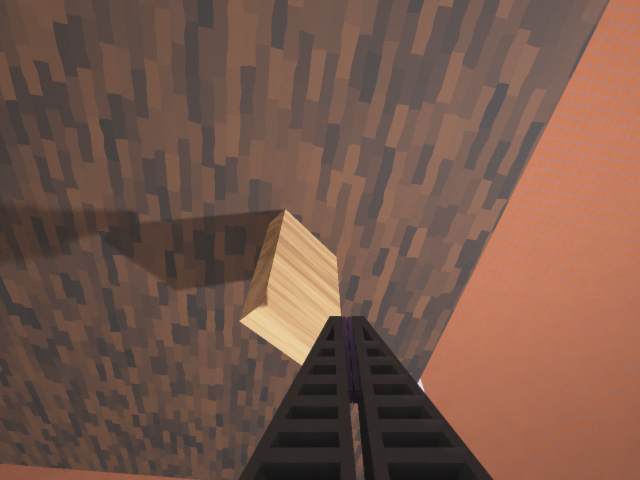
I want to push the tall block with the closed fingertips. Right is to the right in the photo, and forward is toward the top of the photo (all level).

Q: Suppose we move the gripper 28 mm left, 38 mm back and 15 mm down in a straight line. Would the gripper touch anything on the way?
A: No
